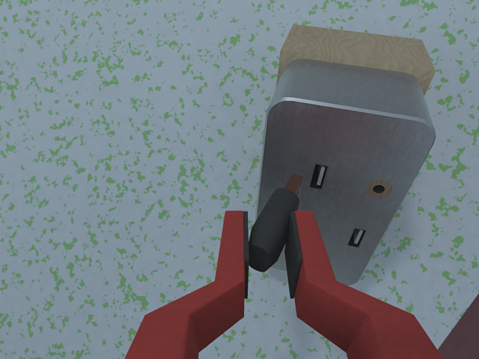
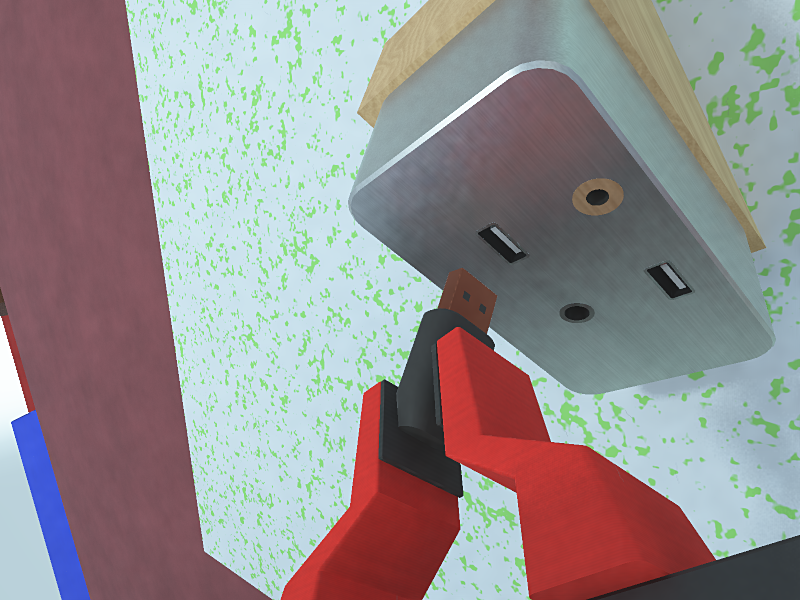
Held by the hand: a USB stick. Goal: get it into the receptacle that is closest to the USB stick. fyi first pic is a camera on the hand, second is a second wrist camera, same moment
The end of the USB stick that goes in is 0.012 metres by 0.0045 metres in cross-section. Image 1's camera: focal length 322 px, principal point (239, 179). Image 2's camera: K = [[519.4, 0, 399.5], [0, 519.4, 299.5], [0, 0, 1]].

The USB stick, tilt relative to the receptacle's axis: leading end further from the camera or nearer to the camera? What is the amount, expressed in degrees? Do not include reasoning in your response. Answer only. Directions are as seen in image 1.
further, 1°
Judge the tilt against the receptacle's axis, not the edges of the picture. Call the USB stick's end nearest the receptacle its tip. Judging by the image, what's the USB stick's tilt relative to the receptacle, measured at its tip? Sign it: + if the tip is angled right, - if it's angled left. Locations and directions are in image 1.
11°
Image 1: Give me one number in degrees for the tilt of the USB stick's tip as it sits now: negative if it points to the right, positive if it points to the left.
-11°
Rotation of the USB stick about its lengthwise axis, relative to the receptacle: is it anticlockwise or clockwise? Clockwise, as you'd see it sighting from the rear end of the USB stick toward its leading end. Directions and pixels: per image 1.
anticlockwise
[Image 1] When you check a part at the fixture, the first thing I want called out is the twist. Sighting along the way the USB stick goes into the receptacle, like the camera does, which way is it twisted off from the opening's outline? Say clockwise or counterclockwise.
counterclockwise
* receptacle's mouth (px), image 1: (318, 177)
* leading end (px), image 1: (295, 186)
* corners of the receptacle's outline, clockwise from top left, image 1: (315, 164), (327, 166), (321, 189), (309, 186)
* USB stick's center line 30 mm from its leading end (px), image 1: (265, 242)
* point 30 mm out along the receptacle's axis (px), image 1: (310, 235)
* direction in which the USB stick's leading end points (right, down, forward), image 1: [0.44, -0.59, 0.68]
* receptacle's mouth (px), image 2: (502, 244)
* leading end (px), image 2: (473, 283)
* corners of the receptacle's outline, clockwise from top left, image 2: (477, 233), (493, 224), (527, 255), (510, 263)
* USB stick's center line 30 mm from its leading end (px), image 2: (436, 405)
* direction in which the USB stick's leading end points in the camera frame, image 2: [0.31, -0.83, 0.46]
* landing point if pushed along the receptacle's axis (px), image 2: (476, 259)
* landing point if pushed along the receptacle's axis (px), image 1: (298, 174)
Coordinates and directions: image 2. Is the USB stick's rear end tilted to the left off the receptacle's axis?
yes
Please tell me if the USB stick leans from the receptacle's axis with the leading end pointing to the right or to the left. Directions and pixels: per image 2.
right
